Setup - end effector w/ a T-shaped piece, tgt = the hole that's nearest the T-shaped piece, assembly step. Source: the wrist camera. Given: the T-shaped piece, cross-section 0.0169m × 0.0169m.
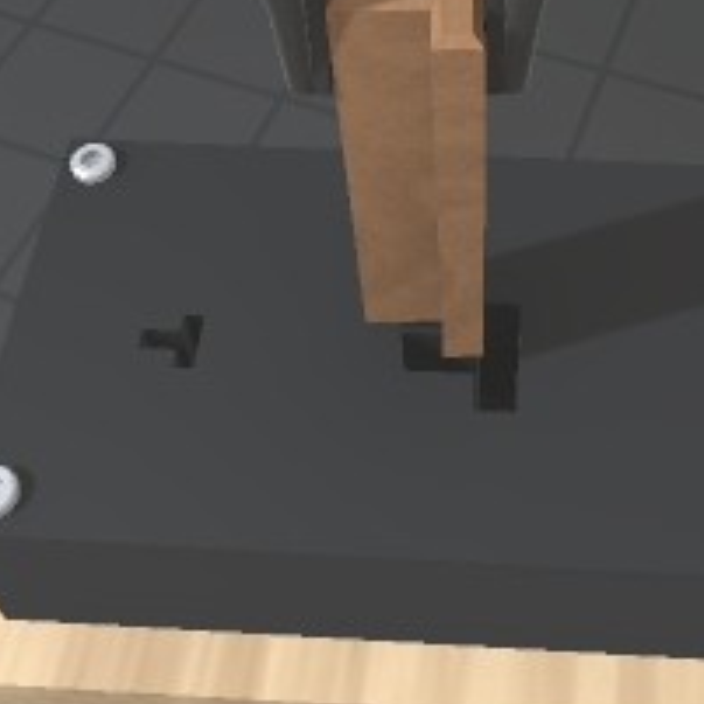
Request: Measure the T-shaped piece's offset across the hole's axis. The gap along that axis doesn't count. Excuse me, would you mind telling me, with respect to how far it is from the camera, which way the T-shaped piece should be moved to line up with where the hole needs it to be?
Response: Nearer the camera
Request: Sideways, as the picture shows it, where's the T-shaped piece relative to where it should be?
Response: Too far left
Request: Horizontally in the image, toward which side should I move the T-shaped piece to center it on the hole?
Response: The right.
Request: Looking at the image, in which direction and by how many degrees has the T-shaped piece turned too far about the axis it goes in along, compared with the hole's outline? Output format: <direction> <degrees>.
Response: counterclockwise 4
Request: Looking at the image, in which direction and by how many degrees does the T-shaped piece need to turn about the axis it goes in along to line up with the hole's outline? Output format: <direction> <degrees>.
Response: clockwise 4
